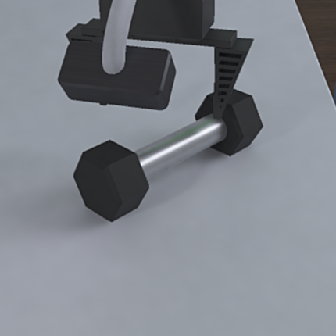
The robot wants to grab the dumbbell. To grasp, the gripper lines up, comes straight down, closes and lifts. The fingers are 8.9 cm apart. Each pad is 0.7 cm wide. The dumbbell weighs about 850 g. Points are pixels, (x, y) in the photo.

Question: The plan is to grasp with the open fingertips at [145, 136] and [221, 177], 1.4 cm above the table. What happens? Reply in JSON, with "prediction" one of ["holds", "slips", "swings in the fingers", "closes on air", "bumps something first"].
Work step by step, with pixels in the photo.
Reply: Way in: clear.
The fingers overlap it by 2.2 cm from their tips.
Width at the pads: 2.3 cm
Once gripped, the pads press on it head-on.
Weight: about 850 g
Center of mass: [173, 148], 0.8 cm horizontally from the middle of where it's gripped
The pads can hold that.
Answer: {"prediction": "holds"}
